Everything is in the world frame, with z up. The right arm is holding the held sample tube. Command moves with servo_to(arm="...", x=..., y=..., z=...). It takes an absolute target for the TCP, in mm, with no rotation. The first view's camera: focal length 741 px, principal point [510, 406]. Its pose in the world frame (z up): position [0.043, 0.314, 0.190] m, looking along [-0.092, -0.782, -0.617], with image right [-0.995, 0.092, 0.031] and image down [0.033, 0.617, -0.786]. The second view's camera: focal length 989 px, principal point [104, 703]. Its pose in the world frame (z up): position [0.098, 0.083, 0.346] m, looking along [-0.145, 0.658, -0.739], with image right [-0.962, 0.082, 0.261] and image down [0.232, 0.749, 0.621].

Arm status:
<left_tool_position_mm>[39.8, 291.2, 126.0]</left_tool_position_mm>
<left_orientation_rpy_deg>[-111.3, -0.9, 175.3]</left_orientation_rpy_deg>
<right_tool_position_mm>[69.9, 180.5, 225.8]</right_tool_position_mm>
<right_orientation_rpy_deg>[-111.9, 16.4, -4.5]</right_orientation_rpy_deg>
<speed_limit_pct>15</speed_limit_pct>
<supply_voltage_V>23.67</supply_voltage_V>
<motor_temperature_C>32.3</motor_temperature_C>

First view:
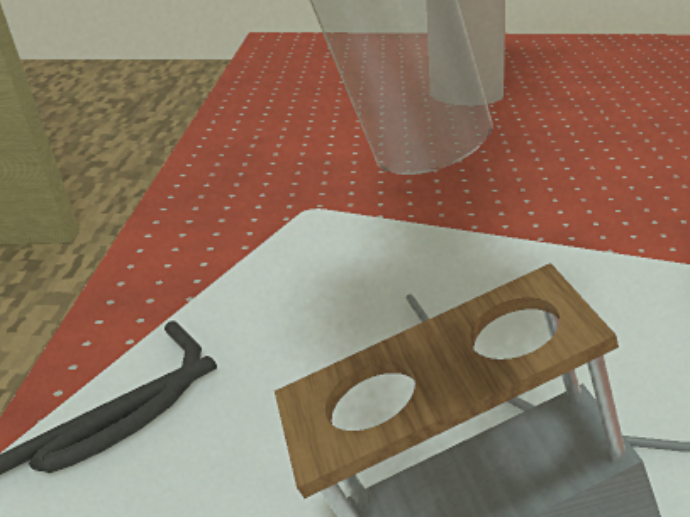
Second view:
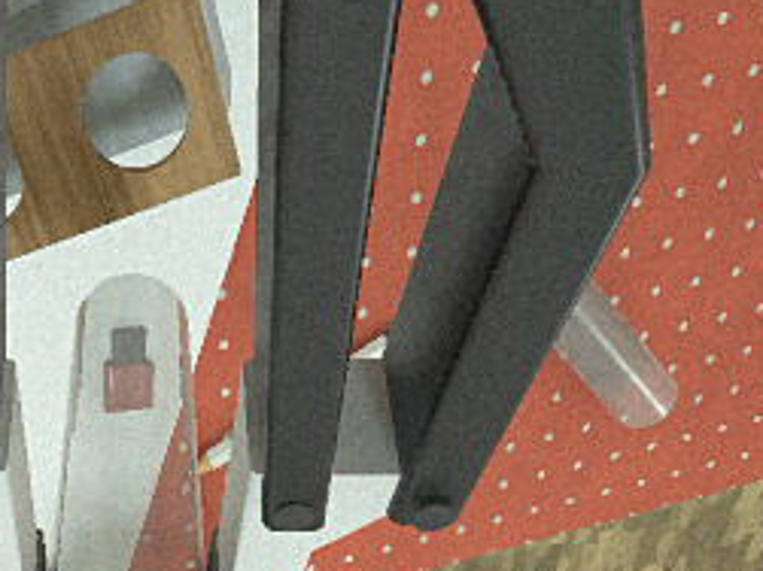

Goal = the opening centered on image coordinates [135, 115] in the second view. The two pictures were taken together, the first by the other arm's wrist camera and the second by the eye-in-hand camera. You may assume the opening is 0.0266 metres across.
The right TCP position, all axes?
[69.9, 180.5, 225.8]

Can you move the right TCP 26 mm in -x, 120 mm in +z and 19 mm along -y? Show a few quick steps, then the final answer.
Now at [69.9, 180.5, 225.8]
Move by [-26.0, -19.0, 120.0]
x: 69.9 - 26.0 = 43.9
y: 180.5 - 19.0 = 161.5
z: 225.8 + 120.0 = 345.8
Answer: servo_to(arm="right", x=43.9, y=161.5, z=345.8)

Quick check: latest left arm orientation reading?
[-111.3, -0.9, 175.3]
